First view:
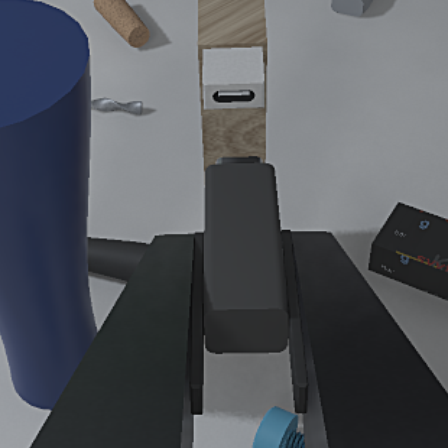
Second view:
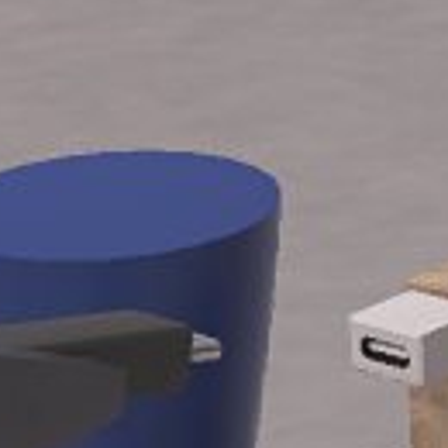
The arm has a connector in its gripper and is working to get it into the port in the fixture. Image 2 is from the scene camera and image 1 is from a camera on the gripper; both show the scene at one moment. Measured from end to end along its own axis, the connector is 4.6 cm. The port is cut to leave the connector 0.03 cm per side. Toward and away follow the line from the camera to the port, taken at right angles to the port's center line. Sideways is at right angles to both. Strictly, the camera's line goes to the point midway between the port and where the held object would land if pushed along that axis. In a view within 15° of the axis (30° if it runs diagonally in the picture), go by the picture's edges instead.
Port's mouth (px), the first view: (233, 96)
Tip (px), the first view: (239, 162)
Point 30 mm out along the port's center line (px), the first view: (236, 194)
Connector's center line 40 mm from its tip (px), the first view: (244, 302)
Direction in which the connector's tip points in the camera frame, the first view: [0.02, -0.61, 0.79]
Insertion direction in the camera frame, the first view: [0.01, -0.75, 0.66]
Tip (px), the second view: (199, 344)
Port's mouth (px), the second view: (384, 352)
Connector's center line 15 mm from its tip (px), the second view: (111, 356)
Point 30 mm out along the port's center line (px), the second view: (221, 423)
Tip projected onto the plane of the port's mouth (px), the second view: (384, 268)
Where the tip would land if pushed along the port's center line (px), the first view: (235, 50)

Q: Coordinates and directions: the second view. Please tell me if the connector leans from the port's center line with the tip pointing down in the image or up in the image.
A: Down

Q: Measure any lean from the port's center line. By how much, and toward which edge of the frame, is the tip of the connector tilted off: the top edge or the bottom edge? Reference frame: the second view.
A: 10° toward the bottom edge

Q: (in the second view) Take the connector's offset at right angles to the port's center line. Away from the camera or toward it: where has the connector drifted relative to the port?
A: Toward it

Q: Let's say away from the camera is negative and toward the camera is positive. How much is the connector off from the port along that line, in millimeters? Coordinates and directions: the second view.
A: +5.7 mm

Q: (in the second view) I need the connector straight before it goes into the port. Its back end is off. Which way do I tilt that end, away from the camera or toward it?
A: Away from the camera.

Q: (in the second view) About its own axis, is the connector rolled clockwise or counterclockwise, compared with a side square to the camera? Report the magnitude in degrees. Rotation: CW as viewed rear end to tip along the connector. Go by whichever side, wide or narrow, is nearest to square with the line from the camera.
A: Clockwise, 17 degrees

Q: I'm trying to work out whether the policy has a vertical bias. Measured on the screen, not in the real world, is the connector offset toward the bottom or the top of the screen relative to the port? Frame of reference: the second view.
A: Top
